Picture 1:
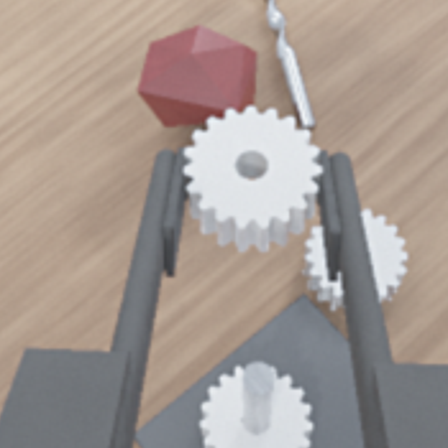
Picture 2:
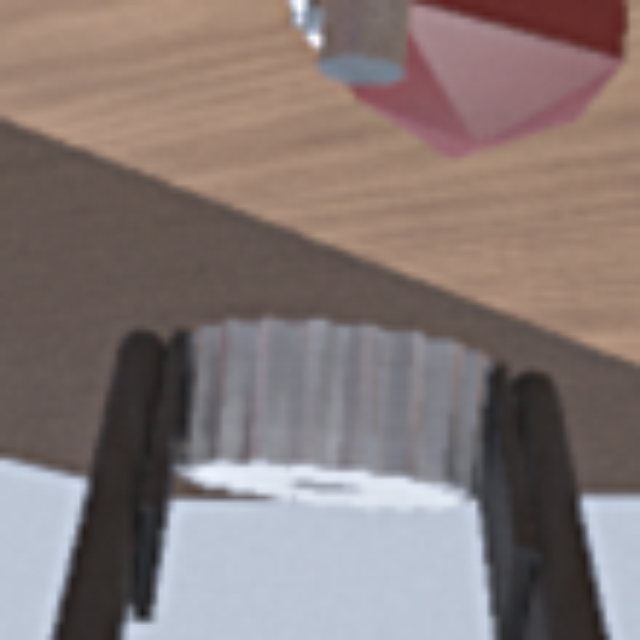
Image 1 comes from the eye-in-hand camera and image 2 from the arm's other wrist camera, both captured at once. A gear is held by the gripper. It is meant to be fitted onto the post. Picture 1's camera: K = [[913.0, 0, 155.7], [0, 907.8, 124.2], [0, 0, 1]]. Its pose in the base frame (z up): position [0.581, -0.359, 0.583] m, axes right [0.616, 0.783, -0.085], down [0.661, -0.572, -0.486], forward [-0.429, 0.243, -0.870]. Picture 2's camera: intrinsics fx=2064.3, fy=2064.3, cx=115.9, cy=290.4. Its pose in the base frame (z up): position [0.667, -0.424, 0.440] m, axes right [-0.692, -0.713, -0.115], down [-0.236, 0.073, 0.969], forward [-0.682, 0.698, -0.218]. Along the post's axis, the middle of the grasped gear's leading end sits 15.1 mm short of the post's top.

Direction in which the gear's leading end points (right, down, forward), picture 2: [0.11, -0.97, 0.20]
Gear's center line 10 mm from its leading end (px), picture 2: x=329, y=456
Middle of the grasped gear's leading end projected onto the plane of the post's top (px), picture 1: x=251, y=219
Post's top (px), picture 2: x=360, y=71
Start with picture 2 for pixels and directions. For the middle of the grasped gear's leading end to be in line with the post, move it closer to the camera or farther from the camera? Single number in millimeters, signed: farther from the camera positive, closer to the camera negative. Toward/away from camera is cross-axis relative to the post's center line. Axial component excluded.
-36.7
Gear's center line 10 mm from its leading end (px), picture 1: x=251, y=171
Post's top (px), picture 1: x=258, y=378
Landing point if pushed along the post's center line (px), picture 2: x=353, y=198
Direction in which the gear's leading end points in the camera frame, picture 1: [0.09, 0.50, 0.86]
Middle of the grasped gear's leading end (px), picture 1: x=251, y=192
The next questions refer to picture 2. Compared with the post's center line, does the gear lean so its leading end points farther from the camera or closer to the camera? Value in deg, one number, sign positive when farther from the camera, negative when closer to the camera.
-1
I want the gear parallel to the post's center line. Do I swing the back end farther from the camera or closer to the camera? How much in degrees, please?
1° closer
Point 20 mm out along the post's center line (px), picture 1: x=259, y=353
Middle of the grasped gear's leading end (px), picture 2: x=338, y=351
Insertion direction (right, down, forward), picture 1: [0.09, 0.49, 0.87]
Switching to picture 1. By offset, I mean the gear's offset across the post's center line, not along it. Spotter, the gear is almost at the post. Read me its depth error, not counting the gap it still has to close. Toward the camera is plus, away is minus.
-36.6 mm
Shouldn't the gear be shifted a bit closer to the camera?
Yes
